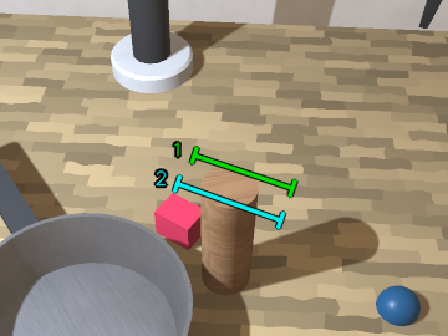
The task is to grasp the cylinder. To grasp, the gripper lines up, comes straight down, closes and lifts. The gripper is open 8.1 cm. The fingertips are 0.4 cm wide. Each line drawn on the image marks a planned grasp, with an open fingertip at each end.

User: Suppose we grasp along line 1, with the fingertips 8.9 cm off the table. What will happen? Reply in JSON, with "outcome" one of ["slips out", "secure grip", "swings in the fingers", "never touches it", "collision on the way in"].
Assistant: {"outcome": "never touches it"}
